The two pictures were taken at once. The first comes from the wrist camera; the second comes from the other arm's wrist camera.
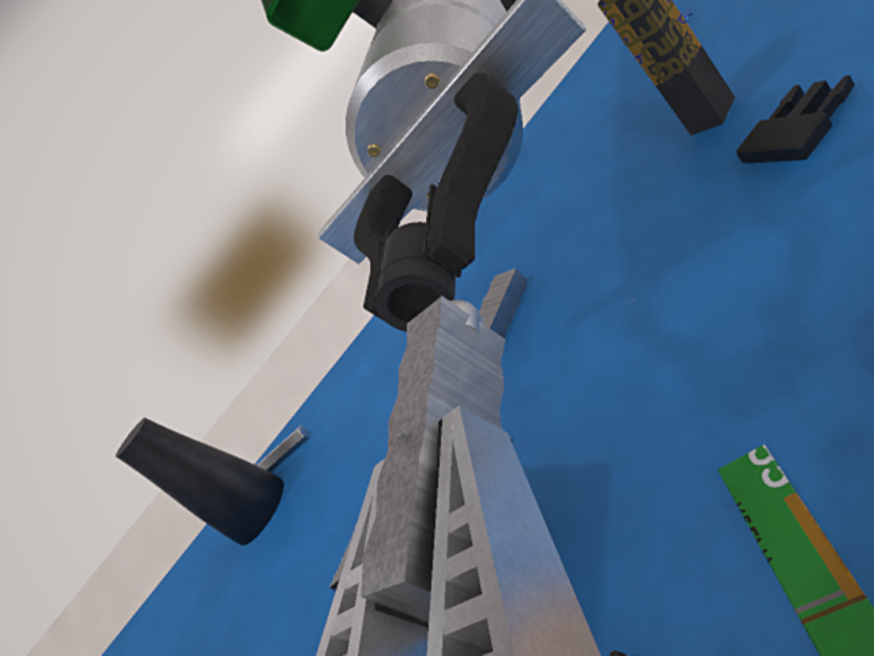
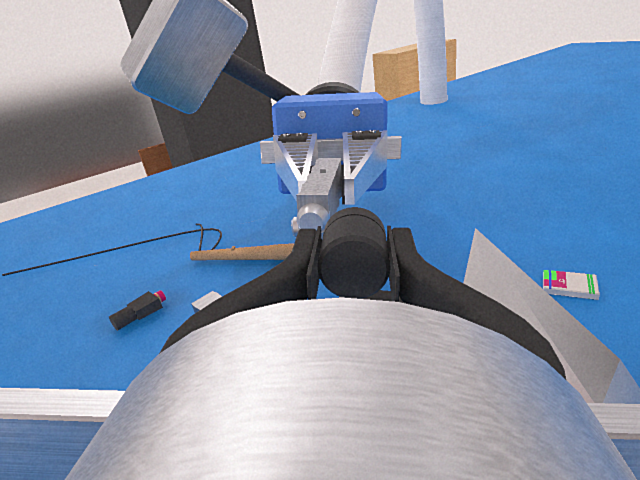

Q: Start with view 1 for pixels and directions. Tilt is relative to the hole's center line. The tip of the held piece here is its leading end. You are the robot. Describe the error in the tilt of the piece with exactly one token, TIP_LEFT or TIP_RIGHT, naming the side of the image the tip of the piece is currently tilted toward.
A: TIP_RIGHT

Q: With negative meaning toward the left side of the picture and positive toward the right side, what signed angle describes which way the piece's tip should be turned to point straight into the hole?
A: -2.8°

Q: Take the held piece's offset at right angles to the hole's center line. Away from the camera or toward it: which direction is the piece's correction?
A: Away from the camera.

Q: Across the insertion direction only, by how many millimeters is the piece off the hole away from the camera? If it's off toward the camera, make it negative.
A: -12.1 mm

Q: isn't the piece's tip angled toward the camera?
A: yes

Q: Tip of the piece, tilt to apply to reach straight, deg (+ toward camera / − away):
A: -1.9°

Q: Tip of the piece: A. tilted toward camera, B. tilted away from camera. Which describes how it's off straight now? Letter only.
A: A

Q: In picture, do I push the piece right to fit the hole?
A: No
